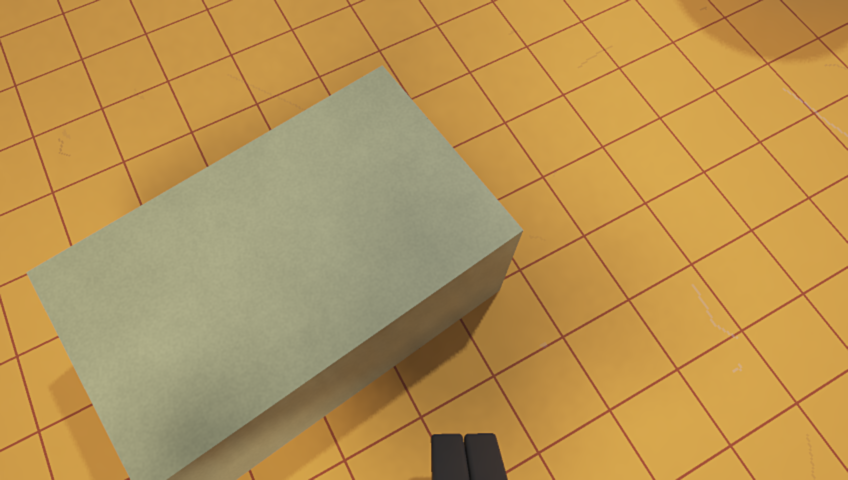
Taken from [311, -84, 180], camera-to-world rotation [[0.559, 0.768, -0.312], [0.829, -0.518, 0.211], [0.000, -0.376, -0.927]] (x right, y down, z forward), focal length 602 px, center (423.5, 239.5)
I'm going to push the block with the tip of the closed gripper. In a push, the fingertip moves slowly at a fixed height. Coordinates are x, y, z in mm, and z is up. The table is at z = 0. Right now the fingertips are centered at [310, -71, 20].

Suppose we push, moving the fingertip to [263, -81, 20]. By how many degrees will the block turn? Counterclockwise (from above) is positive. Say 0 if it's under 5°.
0

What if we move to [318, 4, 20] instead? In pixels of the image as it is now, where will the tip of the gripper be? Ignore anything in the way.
[706, 310]
